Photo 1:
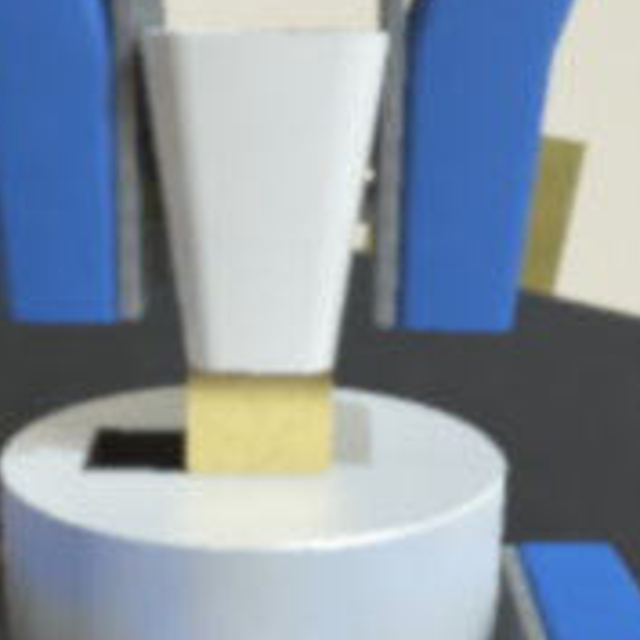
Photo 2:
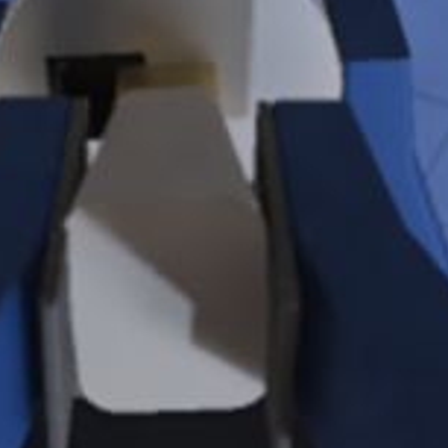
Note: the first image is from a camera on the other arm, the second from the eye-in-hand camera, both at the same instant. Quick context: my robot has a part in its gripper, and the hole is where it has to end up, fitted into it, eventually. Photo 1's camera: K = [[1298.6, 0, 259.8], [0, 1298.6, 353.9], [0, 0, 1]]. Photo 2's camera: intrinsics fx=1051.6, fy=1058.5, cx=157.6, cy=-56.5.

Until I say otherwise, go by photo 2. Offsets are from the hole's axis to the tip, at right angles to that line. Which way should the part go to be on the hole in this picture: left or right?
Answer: left
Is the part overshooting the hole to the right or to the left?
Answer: right
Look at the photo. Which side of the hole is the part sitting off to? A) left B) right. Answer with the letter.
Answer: B
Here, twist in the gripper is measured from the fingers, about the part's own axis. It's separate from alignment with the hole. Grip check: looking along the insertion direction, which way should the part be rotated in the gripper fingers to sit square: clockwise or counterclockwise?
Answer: Clockwise
